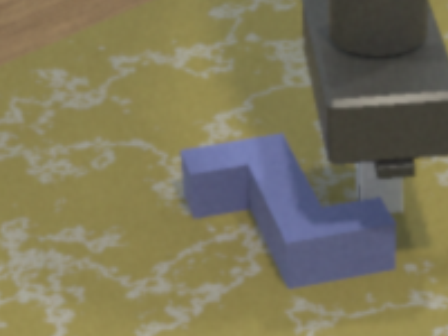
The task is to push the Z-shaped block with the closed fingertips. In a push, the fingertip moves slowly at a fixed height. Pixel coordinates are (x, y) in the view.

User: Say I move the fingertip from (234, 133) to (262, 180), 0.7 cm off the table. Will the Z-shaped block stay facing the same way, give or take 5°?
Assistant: Yes.
